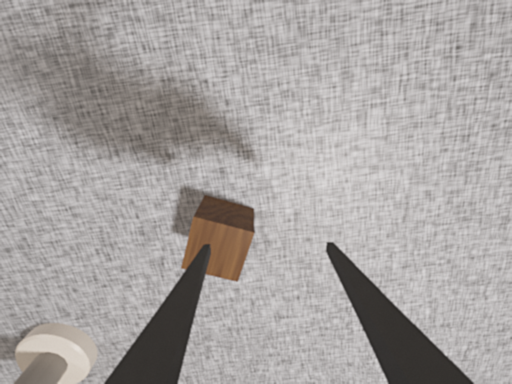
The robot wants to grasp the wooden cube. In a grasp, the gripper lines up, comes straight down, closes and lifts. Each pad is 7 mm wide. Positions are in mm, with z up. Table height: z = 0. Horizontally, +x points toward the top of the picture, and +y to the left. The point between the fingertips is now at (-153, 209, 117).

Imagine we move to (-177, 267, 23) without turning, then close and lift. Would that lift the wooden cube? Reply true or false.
false

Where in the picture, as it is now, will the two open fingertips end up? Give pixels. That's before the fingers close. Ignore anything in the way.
(167, 218) and (239, 217)

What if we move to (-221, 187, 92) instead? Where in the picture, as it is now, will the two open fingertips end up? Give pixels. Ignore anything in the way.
(247, 305) and (336, 304)

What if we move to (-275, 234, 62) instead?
(200, 326) and (272, 325)

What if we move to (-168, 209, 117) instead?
(212, 269) and (323, 267)

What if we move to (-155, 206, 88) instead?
(220, 229) and (318, 227)
